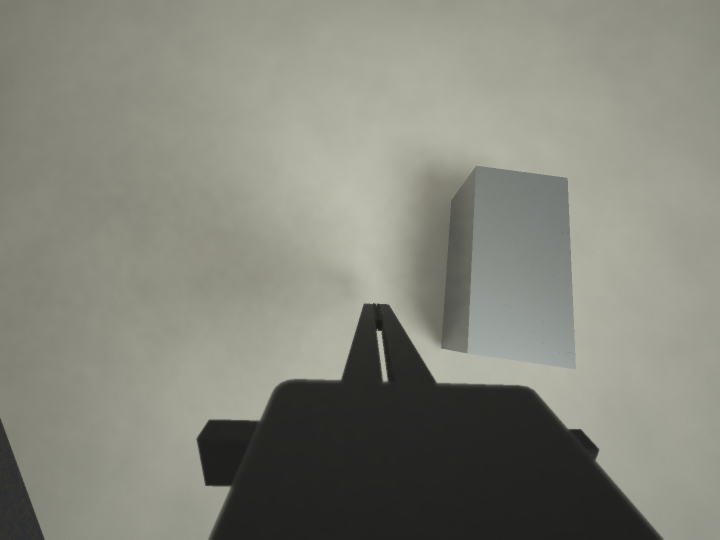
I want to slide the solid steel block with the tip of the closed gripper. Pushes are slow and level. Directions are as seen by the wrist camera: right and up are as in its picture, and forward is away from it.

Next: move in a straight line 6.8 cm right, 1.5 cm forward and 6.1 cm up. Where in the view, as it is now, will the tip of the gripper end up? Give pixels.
[490, 199]

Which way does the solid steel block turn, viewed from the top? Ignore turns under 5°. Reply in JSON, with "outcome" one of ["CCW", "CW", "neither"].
{"outcome": "CW"}
